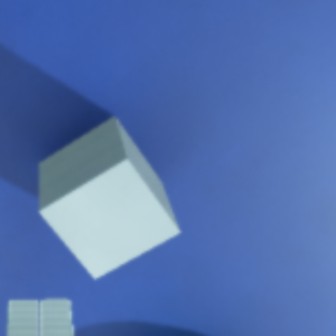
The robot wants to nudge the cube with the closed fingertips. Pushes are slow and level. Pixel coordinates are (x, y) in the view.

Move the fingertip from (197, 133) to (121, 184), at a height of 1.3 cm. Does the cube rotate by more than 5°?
No.
